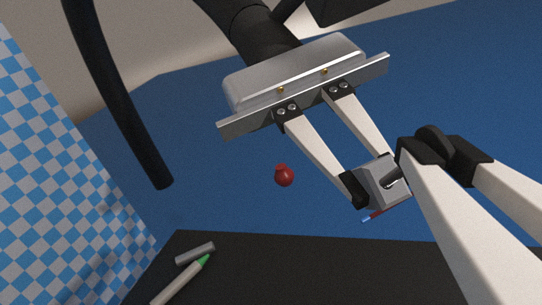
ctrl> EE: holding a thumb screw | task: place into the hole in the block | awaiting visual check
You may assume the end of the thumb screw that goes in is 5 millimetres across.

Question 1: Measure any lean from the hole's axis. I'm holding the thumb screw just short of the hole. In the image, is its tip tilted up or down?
Down
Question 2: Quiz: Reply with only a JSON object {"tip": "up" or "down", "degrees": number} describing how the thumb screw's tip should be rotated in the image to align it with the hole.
{"tip": "up", "degrees": 15}
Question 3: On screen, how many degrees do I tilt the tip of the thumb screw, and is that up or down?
15°, up
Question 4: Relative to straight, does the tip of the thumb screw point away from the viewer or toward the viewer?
toward
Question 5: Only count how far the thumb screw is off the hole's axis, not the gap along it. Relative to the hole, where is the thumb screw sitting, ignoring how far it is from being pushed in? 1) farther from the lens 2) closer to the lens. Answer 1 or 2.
2
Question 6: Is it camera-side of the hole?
Yes.
